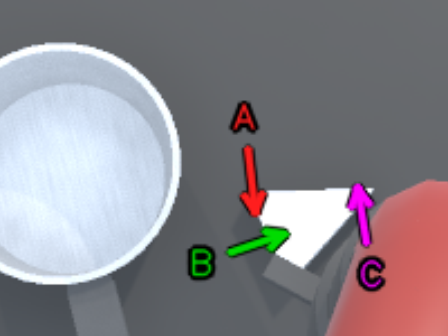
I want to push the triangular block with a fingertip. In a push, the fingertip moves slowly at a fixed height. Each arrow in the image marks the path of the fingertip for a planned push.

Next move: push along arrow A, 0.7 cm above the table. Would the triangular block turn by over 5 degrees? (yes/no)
yes

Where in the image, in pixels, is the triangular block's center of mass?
[304, 222]

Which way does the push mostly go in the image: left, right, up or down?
down

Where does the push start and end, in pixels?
From [248, 149] to [255, 212]
